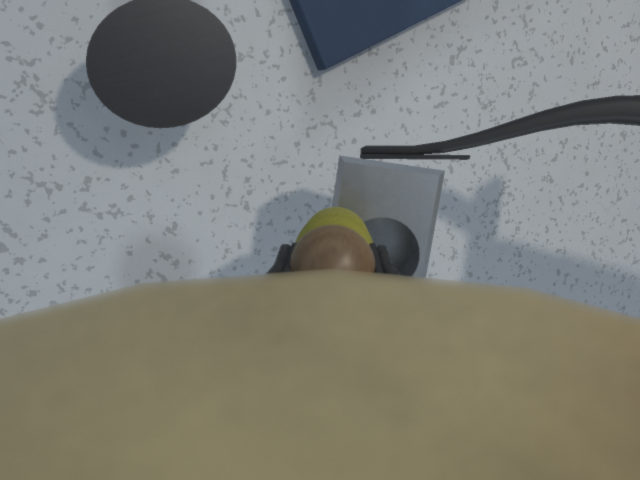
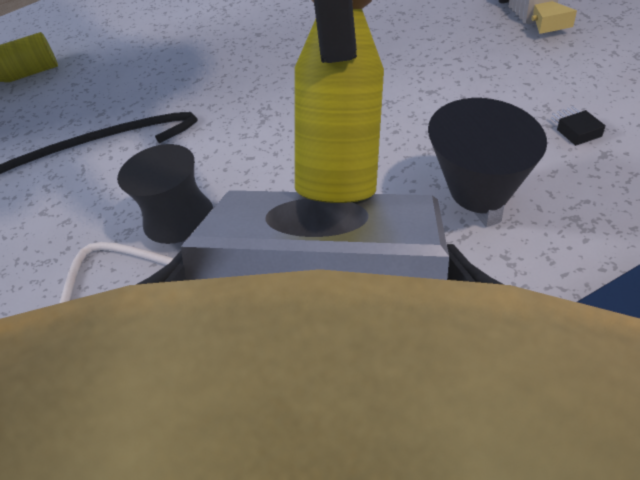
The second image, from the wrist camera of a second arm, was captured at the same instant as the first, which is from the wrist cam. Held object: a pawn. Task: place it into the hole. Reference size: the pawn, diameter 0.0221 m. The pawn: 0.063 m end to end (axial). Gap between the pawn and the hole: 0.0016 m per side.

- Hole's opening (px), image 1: (381, 254)
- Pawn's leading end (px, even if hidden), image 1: (335, 240)
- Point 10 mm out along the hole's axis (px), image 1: (384, 260)
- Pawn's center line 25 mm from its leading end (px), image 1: (334, 250)
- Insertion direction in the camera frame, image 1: [0.03, -0.16, 0.99]
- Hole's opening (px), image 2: (316, 215)
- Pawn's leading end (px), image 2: (335, 189)
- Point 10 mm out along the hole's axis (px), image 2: (315, 176)
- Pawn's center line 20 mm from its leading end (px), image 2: (337, 115)
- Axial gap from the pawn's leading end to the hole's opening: 1.2 mm
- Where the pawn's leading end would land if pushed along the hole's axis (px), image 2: (335, 193)
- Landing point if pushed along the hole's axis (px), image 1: (335, 239)
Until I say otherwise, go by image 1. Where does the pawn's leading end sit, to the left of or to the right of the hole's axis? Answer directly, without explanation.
Left
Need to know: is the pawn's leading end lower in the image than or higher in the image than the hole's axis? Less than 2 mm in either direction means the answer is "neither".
Higher
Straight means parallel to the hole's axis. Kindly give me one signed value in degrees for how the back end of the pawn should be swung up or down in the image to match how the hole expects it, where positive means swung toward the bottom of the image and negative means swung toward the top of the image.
+2.3°
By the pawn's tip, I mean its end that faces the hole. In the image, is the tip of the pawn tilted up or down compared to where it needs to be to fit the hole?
down
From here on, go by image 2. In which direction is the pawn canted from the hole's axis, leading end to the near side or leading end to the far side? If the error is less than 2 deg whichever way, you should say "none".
none
